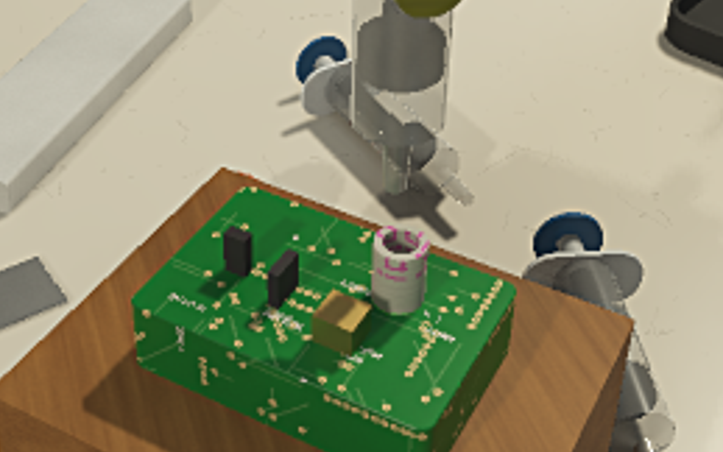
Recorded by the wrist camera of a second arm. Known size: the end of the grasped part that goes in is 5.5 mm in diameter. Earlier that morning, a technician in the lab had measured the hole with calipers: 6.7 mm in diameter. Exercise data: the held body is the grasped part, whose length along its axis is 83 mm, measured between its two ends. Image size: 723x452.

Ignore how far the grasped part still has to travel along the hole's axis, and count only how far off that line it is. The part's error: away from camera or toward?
Away from the camera.

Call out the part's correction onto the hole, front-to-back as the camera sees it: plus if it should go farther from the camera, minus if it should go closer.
-4 mm

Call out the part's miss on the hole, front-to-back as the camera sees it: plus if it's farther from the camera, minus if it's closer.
+4 mm

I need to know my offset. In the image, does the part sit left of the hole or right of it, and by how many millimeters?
Left of it, 2 mm

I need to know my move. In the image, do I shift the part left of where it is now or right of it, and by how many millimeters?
Right of it, 2 mm

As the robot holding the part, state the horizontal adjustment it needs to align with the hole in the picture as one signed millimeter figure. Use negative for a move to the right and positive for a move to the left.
-2 mm
